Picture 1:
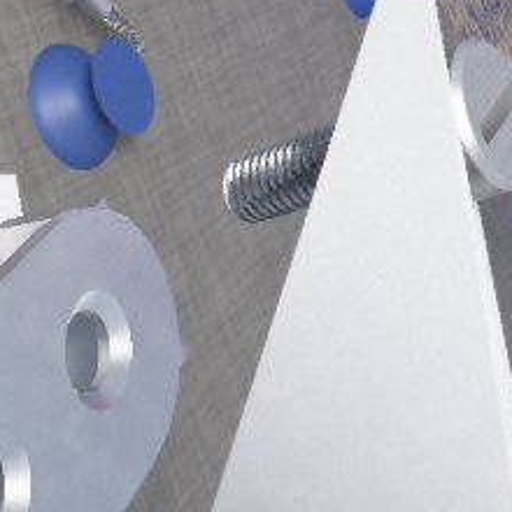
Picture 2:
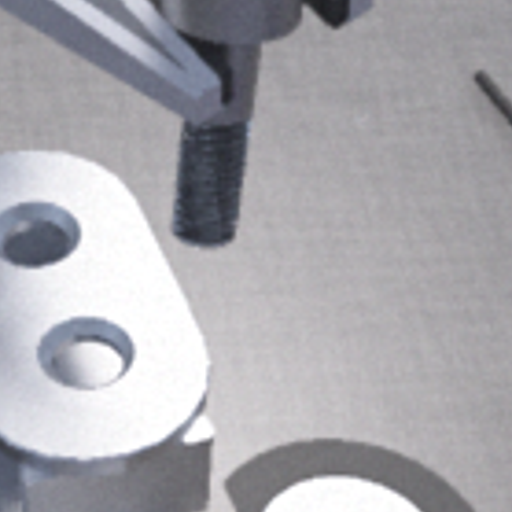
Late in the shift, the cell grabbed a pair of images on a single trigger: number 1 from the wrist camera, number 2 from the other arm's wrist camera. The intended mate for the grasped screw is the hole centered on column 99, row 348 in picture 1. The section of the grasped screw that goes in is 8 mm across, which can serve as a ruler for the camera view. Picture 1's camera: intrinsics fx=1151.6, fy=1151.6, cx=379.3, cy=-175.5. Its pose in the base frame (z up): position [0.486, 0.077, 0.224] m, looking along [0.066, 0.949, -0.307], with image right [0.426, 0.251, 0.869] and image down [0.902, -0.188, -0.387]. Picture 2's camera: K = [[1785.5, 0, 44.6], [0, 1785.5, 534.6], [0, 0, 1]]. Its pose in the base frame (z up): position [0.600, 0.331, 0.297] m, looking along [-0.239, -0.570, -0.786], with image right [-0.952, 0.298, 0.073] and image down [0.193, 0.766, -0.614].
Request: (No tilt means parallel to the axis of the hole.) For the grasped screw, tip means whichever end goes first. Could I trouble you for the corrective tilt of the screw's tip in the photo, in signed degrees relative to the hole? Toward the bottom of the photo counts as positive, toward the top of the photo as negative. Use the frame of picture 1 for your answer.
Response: -3°
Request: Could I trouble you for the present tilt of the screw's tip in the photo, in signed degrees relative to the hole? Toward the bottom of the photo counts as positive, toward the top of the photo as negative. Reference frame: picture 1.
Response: +3°
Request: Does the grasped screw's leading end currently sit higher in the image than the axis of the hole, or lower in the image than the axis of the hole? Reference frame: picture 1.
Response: Higher
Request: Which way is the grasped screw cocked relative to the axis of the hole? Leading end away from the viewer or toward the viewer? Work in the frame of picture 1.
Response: Away
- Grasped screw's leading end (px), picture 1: (244, 188)
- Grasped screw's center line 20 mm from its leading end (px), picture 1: (383, 146)
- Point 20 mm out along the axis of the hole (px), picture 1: (251, 322)
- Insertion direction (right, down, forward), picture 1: [-0.91, 0.28, 0.30]
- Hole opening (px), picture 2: (87, 352)
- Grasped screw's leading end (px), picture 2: (203, 232)
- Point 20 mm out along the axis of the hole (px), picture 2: (84, 239)
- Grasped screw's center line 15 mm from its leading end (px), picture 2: (217, 116)
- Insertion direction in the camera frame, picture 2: [0.03, 0.59, 0.81]
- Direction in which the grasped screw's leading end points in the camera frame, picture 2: [-0.05, 0.76, 0.65]
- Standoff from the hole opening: 21.9 mm
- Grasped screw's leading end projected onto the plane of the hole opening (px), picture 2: (196, 357)
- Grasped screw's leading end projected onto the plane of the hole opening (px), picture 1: (83, 223)
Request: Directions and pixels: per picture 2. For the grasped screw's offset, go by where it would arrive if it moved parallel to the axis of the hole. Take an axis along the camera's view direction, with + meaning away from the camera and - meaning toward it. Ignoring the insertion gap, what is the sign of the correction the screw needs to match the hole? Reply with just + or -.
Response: +
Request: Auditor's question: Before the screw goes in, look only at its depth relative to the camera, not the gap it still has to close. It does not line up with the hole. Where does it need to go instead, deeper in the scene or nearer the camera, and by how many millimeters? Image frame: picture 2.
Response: Deeper in the scene, 0.7 mm
